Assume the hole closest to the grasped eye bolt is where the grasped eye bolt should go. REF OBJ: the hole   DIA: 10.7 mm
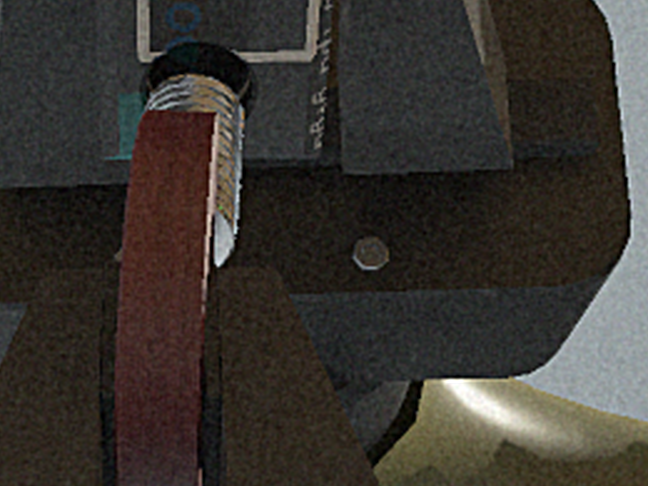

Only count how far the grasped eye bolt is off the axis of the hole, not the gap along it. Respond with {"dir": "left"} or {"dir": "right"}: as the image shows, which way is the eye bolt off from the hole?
{"dir": "left"}

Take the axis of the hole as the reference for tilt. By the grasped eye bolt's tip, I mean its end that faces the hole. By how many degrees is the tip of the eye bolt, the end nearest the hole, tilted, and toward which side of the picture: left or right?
4° to the right

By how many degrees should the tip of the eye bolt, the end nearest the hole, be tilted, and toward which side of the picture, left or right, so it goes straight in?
4° to the left

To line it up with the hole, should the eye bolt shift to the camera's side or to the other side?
the camera's side

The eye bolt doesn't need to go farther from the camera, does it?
No, it doesn't.

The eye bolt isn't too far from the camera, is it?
Yes, it is.
